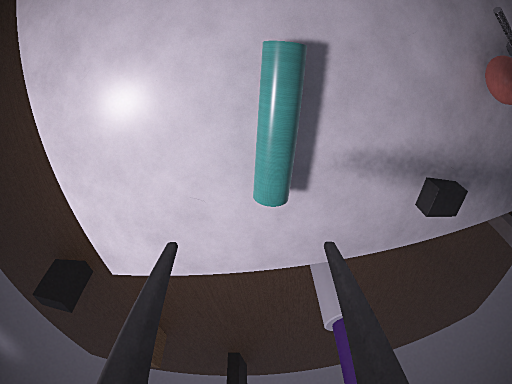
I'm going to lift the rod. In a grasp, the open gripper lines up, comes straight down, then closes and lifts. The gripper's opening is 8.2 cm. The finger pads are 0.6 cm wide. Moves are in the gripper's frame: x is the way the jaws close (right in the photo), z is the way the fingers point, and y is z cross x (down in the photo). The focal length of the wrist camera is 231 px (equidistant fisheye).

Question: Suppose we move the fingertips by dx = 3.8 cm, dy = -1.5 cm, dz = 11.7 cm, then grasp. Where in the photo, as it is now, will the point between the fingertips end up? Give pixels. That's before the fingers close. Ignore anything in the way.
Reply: [290, 146]

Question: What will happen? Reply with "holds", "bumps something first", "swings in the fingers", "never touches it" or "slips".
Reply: holds
